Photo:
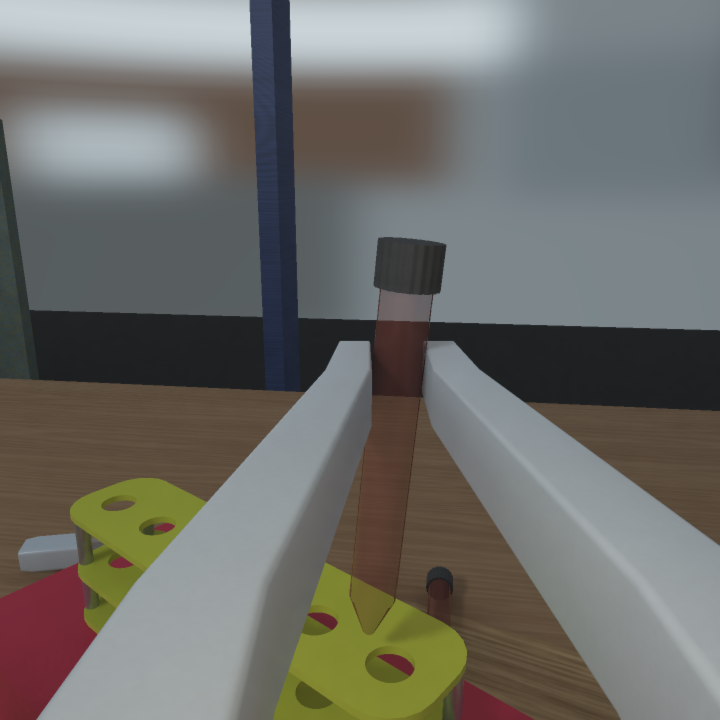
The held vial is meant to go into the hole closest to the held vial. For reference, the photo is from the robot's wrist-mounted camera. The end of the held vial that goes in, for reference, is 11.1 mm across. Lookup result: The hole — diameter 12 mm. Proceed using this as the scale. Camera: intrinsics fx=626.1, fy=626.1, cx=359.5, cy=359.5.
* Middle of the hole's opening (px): (390, 663)
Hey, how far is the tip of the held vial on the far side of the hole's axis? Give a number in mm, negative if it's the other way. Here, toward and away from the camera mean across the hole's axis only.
3.8
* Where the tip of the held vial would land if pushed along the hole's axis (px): (368, 651)
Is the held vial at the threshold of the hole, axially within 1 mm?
No
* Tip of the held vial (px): (368, 630)
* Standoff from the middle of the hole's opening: 6.0 mm
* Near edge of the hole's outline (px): (390, 682)
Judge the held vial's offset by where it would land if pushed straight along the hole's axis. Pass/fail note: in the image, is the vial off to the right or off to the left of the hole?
Off to the left
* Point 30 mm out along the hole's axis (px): (391, 553)
